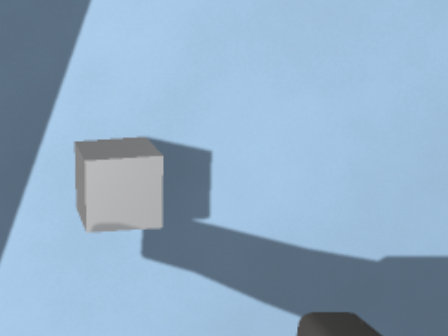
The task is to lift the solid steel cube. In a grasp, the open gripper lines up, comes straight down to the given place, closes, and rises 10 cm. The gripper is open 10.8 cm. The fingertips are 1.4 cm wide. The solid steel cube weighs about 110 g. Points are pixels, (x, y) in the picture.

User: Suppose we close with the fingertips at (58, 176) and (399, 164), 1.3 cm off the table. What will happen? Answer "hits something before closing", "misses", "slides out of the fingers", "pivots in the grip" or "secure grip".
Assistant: secure grip
